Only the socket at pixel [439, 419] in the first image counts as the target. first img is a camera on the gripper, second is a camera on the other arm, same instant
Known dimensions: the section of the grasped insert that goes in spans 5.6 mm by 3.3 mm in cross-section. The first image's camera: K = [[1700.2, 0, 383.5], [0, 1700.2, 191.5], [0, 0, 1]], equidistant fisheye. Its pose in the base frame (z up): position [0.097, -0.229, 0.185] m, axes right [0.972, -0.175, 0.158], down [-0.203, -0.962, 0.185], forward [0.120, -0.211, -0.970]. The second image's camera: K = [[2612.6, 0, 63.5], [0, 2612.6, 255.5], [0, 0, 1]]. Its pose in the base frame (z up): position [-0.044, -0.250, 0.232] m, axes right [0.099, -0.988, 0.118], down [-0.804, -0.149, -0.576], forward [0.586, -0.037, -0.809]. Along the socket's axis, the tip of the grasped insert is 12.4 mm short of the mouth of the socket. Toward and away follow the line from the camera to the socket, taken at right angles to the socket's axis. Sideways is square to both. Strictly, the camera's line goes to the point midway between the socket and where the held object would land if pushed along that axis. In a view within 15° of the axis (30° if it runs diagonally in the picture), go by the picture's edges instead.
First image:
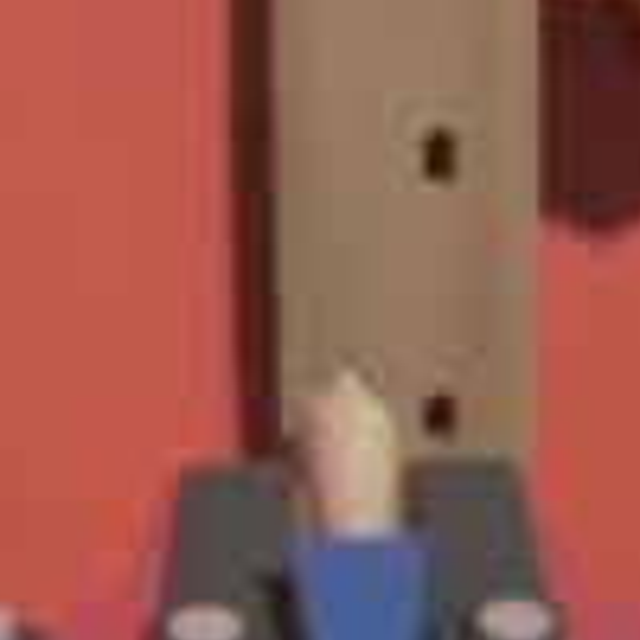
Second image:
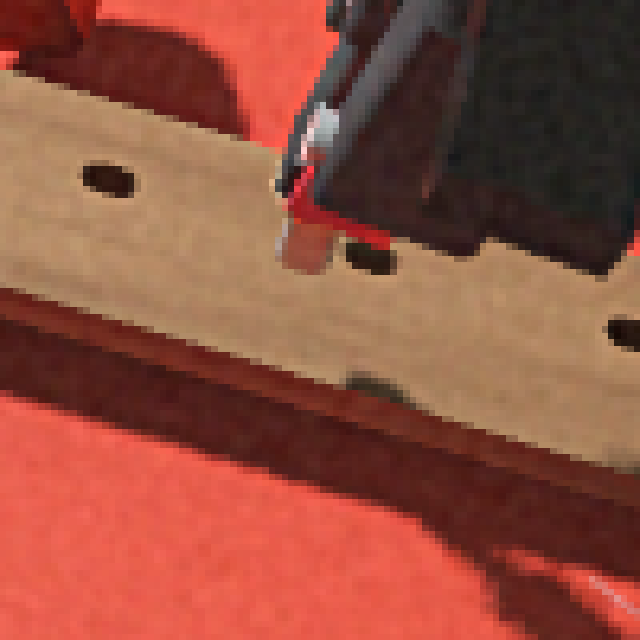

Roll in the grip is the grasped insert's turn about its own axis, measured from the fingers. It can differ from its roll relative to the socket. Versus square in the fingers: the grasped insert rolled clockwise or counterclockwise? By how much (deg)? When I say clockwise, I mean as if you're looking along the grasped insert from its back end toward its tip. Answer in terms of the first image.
Unclear from this view: probably between 15 degrees clockwise and 15 degrees counterclockwise. I'd look again from closer, or from another side.

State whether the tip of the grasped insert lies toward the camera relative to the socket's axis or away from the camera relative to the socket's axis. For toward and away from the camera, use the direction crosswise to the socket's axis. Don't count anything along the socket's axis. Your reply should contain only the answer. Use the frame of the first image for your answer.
Toward

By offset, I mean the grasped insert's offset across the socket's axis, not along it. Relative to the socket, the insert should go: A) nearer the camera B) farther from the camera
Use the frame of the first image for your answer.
B

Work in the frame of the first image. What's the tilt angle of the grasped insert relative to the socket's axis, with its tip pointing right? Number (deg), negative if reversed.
6

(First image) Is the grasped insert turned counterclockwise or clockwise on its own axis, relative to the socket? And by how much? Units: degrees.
Hard to tell from this view: somewhere between 19 degrees clockwise and 11 degrees counterclockwise. A closer look or another angle would help.
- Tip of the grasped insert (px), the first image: (343, 396)
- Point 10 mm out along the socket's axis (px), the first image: (458, 450)
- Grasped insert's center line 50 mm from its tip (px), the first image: (356, 610)
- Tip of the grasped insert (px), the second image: (302, 258)
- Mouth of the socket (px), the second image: (370, 257)
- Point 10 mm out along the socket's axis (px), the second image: (391, 200)
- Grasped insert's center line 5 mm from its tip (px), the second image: (311, 233)
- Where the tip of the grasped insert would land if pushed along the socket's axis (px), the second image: (279, 327)
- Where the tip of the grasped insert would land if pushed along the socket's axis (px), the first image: (327, 361)
